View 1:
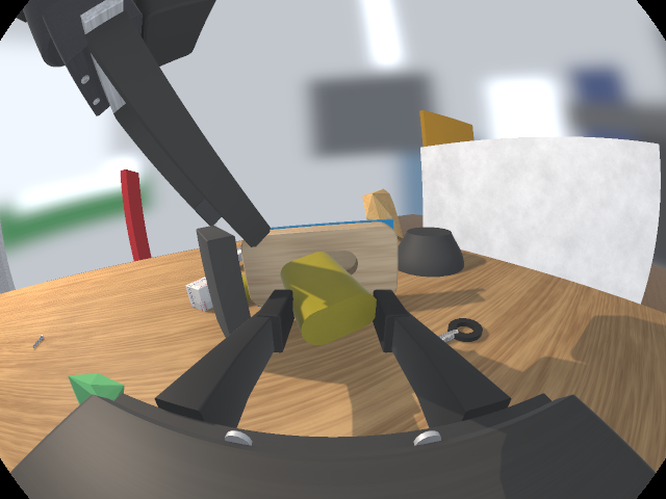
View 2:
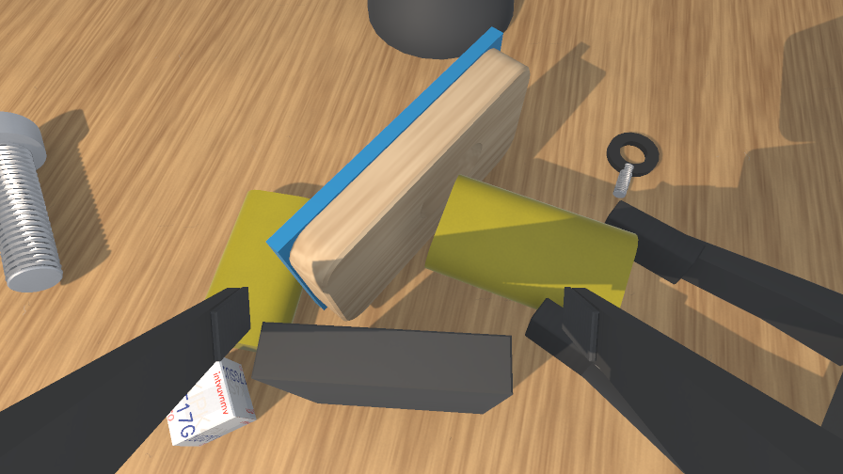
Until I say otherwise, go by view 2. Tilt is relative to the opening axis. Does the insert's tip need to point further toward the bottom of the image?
No

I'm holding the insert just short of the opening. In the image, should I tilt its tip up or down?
Up

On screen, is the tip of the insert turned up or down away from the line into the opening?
down

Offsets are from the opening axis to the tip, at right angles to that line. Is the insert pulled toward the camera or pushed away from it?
pulled

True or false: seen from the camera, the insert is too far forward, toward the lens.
True

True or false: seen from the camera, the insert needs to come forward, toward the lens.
False

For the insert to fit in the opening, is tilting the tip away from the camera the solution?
Yes

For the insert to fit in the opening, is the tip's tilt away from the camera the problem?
No

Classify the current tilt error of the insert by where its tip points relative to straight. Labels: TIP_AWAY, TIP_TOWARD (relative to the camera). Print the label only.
TIP_TOWARD

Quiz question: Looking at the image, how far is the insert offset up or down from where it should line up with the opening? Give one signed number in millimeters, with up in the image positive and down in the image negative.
-15.1 mm

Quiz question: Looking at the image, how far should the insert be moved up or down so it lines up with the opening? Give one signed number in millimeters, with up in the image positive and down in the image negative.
+15.1 mm

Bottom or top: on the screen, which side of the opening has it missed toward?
bottom
